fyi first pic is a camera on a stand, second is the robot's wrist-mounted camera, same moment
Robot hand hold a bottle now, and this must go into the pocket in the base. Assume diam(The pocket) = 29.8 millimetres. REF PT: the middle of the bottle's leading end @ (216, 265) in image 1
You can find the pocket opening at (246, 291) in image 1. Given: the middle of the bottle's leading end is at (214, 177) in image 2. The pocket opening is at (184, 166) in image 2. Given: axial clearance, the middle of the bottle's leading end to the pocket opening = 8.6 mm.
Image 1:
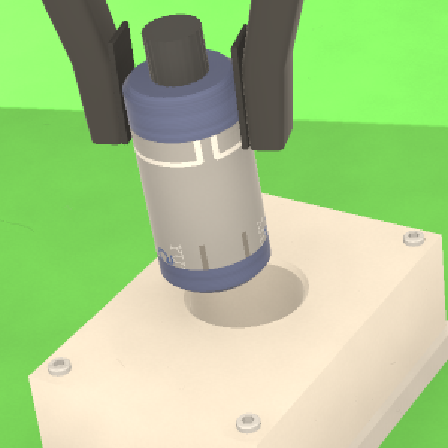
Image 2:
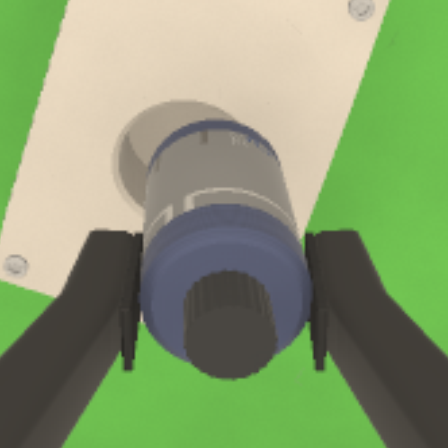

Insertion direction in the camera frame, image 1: [0.07, 0.85, 0.52]
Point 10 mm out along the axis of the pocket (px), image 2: (183, 185)
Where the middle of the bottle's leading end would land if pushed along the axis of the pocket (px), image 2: (214, 161)
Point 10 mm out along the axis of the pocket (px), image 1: (242, 259)
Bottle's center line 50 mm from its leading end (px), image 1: (184, 95)
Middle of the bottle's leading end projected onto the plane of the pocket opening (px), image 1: (220, 292)
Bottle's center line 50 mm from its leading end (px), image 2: (225, 288)
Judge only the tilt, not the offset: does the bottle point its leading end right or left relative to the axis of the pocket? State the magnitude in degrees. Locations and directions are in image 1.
Right, 3°
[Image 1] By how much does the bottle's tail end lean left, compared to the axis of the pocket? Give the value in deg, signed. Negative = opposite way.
3
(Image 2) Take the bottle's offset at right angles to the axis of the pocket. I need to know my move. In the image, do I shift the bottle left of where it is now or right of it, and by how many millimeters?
Left of it, 6.5 mm
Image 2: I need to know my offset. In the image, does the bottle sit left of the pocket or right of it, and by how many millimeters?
Right of it, 6.5 mm
